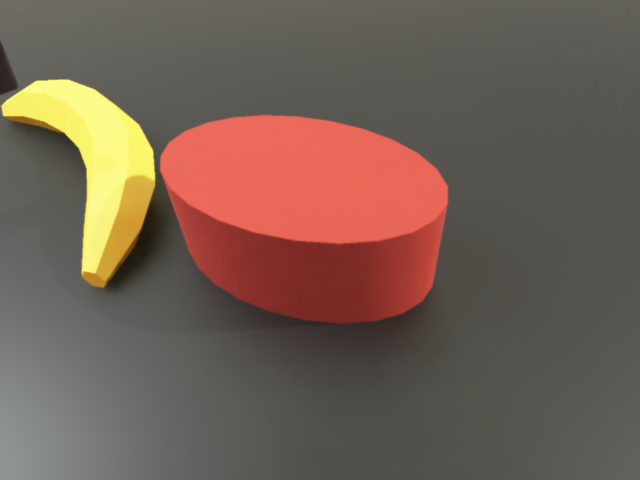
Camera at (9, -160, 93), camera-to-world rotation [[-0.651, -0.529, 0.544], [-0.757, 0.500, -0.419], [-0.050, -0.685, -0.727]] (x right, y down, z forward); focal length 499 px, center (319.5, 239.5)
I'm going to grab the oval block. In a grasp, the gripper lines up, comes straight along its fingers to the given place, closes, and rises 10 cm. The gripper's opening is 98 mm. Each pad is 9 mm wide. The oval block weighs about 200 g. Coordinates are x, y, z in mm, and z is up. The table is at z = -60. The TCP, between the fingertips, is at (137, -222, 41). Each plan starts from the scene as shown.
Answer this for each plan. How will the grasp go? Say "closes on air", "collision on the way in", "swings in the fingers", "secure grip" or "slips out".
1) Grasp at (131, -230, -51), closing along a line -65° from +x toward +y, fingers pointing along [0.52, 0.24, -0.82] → secure grip
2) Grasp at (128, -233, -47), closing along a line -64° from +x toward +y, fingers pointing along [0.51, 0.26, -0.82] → secure grip
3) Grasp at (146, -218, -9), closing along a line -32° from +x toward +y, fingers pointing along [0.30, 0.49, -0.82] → closes on air
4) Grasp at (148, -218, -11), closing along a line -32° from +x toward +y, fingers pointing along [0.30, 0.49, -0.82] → closes on air
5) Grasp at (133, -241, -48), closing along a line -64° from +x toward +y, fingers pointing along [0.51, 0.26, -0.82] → secure grip
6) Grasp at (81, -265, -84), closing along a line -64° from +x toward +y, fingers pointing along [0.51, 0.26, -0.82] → collision on the way in
